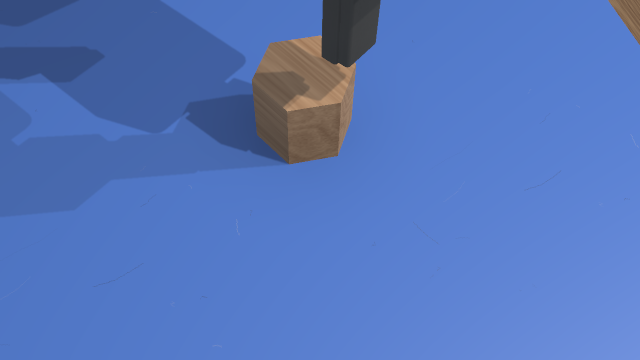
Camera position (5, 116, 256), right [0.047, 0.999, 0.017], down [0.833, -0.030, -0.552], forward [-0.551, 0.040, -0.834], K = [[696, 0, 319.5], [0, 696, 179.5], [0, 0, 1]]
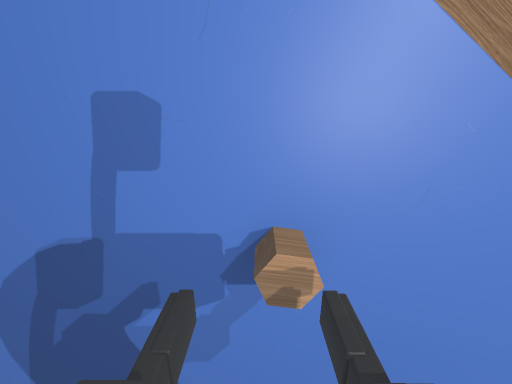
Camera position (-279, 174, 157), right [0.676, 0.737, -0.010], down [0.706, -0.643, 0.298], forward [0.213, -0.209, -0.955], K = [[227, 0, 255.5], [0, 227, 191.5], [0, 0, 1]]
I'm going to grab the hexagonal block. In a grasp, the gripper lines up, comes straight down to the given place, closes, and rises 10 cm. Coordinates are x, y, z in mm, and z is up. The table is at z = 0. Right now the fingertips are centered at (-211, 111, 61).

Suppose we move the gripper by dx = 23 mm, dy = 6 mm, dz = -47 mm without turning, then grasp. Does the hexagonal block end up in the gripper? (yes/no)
yes

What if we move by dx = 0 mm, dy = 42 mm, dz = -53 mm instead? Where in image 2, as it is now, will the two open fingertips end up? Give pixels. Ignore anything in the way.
(255, 216) and (348, 216)
